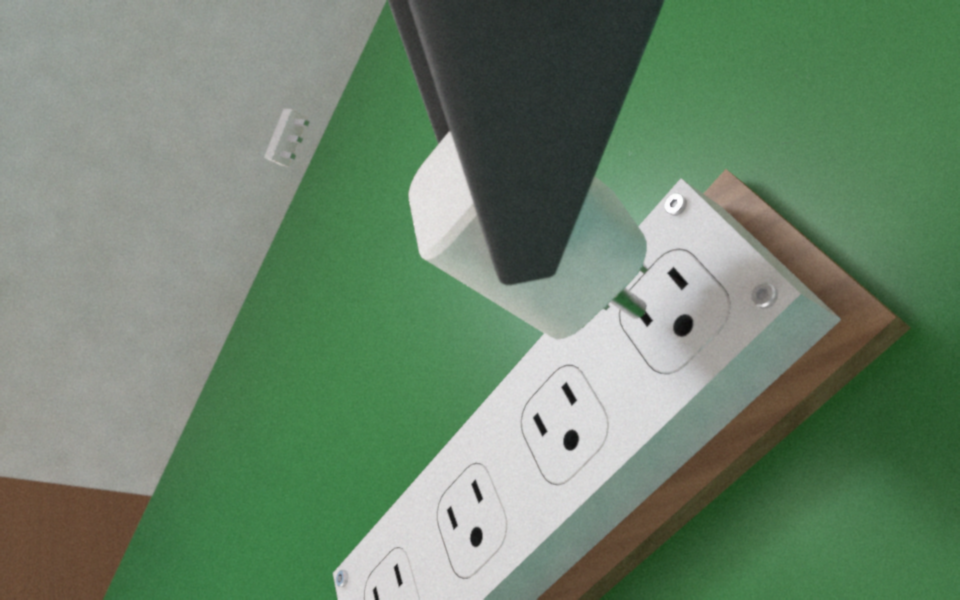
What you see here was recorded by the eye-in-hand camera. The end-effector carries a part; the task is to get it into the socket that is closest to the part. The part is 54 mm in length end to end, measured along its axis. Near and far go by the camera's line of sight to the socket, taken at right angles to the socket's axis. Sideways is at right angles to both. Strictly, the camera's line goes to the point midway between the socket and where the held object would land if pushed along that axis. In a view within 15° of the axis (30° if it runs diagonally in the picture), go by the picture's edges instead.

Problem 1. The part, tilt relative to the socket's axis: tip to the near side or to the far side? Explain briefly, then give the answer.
If it were straight, the part would be seen about 42° from end-on
It's seen about 51° from end-on
Its rear end leans 51 - 42 = 9° to the far side, so its tip points to the near side
Answer: Near side

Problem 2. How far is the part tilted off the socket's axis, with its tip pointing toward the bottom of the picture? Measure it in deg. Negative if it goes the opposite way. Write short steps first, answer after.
Tip at x=631, y=296
50 mm back along its center line: x=471, y=182
If it were straight, that would be at x=471, y=218
The difference has a component of 33.3 px toward the top of the picture
At about 5.1 px/mm, that's 33.3 / 5.1 = 6.5 mm
Its rear end leans asin(6.5 / 50) = 7° that way, so its tip points toward the bottom of the picture
Answer: 7

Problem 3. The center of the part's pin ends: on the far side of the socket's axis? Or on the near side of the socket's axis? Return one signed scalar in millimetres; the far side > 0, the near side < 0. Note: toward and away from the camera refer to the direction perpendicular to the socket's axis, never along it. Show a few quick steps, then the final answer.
Tip at x=631, y=296, socket at x=670, y=309
Gap along the axis ≈ 13.8 mm
Pushed straight in, it lands at x=665, y=313
Its miss has a component of 3.1 px to the far side
Scale that way ≈ 3.23 px/mm
Offset = 3.1 / 3.23 = 1.0 mm
Answer: 1.0
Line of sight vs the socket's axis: 39 degrees
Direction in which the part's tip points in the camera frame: [0.75, 0.46, 0.48]
